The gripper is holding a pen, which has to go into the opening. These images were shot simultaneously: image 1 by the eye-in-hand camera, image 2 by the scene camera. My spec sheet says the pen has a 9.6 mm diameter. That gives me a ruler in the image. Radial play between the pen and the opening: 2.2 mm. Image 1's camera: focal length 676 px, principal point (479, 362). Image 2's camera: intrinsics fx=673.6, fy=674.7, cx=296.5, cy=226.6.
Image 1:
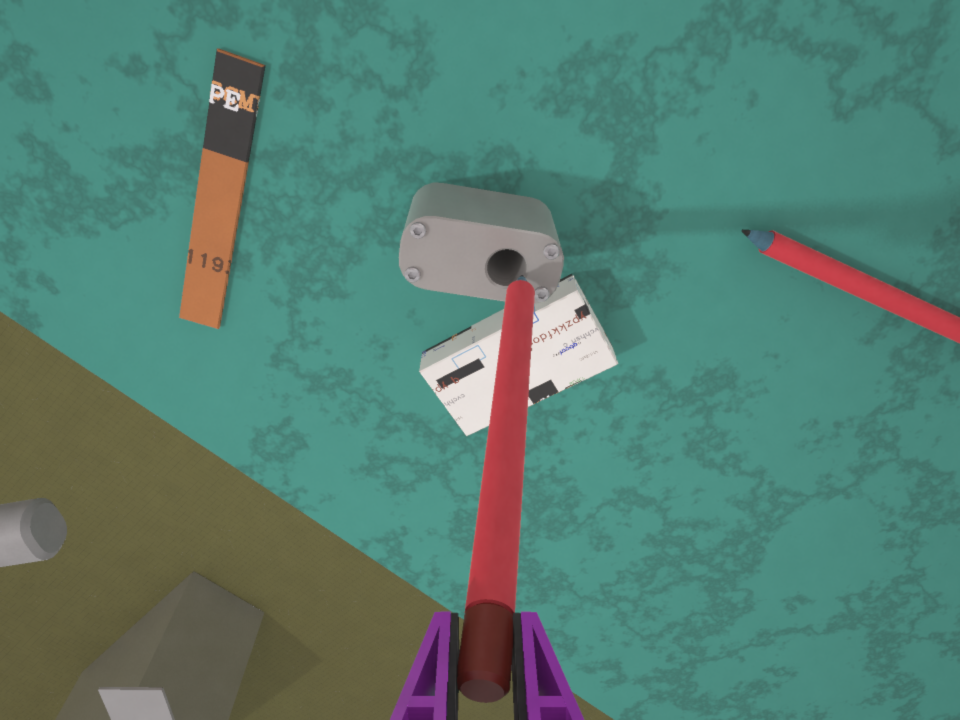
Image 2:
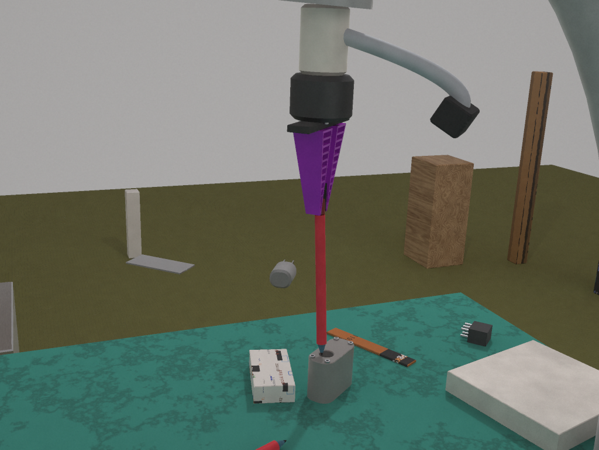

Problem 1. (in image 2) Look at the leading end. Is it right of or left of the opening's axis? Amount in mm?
left, 4.3 mm

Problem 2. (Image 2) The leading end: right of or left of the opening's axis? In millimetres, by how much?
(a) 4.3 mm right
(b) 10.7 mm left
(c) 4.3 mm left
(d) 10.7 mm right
c

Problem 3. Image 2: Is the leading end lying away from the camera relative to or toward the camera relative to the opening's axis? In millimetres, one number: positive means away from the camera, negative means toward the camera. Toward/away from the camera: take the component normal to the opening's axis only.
-4.3

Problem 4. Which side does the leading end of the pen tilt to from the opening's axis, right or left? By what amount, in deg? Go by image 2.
right, 3°

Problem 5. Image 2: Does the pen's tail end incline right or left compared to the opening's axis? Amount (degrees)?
left, 3°

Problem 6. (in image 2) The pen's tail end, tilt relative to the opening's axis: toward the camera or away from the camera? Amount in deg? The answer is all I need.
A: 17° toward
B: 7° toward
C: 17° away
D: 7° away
D
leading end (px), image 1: (522, 275)
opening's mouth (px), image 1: (506, 268)
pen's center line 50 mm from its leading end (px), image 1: (514, 358)
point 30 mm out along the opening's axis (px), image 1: (510, 305)
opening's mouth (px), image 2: (326, 353)
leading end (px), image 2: (321, 355)
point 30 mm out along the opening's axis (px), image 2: (327, 324)
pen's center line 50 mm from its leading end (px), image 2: (321, 304)
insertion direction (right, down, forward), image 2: [-0.03, 0.96, 0.29]
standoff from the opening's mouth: 0.2 mm
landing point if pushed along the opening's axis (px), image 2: (321, 355)
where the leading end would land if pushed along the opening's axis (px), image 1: (522, 275)
